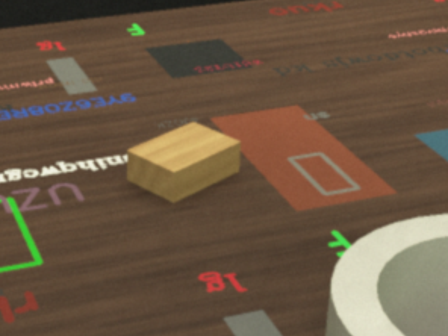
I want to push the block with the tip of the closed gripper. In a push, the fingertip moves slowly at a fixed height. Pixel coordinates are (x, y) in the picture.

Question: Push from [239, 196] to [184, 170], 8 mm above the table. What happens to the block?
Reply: It slides, and turns clockwise by about 25° (seen from above).
